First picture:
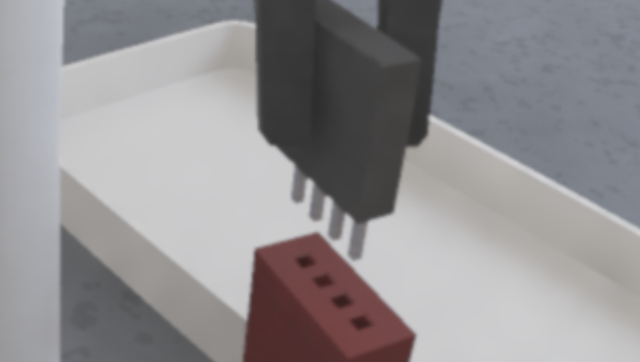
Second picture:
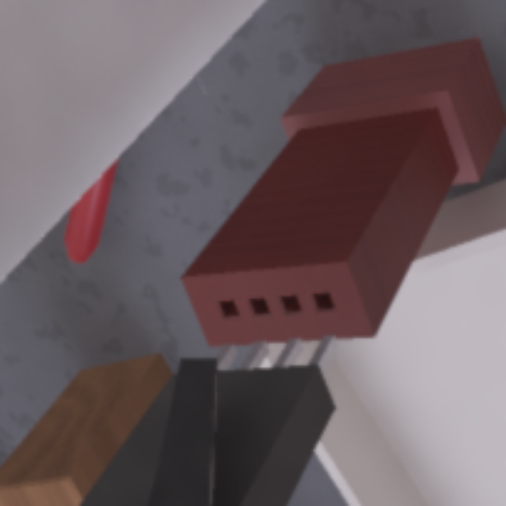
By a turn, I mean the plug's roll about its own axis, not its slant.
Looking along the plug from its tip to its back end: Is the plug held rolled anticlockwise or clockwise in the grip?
clockwise
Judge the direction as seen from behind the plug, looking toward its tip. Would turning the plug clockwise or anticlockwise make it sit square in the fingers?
clockwise
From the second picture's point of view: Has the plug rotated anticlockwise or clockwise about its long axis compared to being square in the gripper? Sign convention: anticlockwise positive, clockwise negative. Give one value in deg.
23
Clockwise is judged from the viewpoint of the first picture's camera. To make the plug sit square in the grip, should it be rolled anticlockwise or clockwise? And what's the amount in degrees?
clockwise, 23°
